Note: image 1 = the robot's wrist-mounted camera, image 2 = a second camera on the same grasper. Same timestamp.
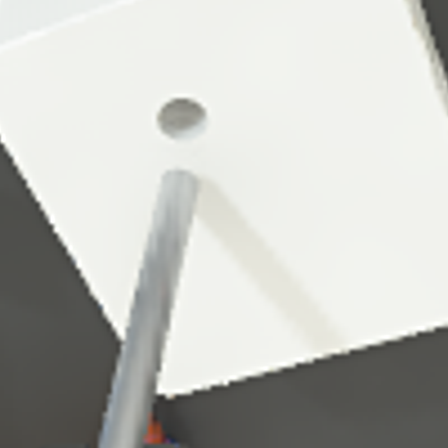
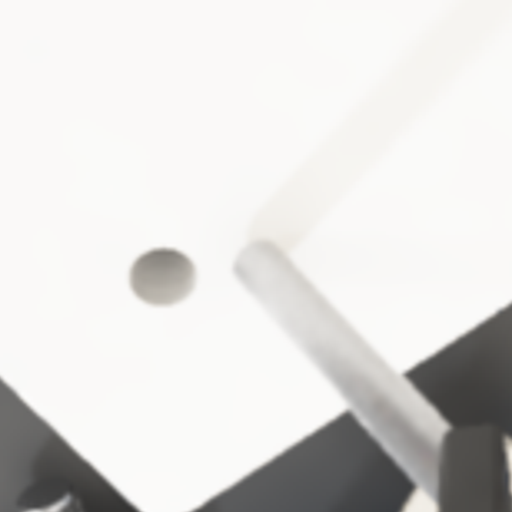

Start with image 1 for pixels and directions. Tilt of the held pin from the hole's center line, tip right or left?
right

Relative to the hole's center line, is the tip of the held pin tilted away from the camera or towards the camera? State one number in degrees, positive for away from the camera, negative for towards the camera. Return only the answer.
-19

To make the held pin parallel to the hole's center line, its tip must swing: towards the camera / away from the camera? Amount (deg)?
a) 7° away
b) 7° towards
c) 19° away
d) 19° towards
c

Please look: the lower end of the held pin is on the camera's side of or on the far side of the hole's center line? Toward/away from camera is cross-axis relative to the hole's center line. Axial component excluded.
far side

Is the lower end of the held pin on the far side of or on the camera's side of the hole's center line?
far side
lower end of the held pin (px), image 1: (181, 179)
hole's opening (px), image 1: (182, 120)
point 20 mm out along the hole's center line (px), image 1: (175, 195)
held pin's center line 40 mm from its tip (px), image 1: (130, 406)
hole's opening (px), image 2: (163, 277)
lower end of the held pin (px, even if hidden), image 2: (255, 261)
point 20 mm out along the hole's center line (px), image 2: (176, 374)
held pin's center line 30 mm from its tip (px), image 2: (389, 407)
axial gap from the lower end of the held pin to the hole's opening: 1.1 mm
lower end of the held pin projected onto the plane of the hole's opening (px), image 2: (254, 257)
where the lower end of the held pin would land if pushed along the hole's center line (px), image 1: (181, 175)

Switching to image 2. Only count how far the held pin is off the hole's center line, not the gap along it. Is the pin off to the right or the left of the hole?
It's off to the right.

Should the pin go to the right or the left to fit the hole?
It should go to the left.
